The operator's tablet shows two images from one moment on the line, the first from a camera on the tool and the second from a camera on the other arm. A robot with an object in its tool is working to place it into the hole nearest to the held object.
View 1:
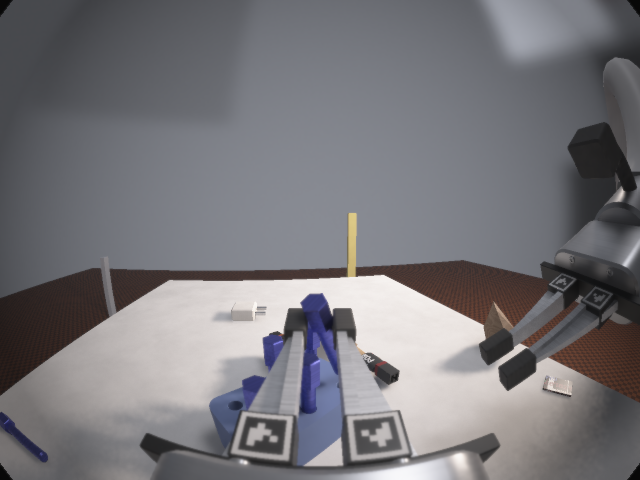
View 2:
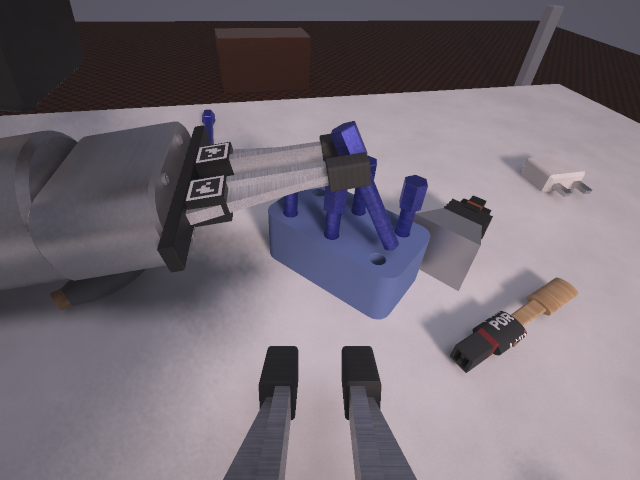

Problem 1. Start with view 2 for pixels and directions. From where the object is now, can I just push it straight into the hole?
No. Tilt the object's tail end 30° right and 3° closer to the camera, pivoting on its tip. Shift the object 6 mm left and 4 mm closer to the camera. Then push it straight in.
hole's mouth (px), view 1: (343, 385)
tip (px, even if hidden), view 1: (340, 370)
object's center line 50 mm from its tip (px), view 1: (323, 327)
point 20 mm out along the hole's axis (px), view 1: (344, 360)
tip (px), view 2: (392, 247)
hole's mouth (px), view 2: (377, 259)
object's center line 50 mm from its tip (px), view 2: (358, 166)
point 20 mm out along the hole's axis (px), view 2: (384, 231)
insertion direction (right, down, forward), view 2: [-0.06, 0.74, 0.67]
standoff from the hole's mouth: 7 mm
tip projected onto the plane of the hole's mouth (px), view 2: (389, 256)
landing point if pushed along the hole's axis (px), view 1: (340, 378)
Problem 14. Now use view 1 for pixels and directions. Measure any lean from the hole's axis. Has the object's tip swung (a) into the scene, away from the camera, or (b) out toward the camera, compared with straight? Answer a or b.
a
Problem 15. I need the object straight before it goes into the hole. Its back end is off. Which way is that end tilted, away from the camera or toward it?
Toward the camera.
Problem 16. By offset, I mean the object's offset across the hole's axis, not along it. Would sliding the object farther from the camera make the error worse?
Yes
